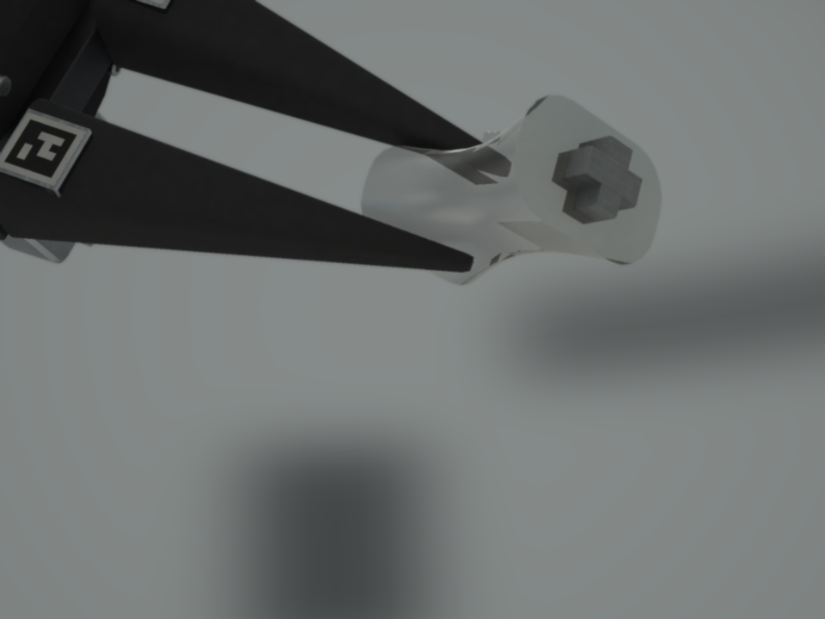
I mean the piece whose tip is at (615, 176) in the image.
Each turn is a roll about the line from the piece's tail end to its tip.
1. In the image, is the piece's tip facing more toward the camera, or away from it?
toward
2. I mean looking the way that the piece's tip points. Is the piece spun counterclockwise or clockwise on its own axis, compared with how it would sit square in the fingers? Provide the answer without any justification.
clockwise
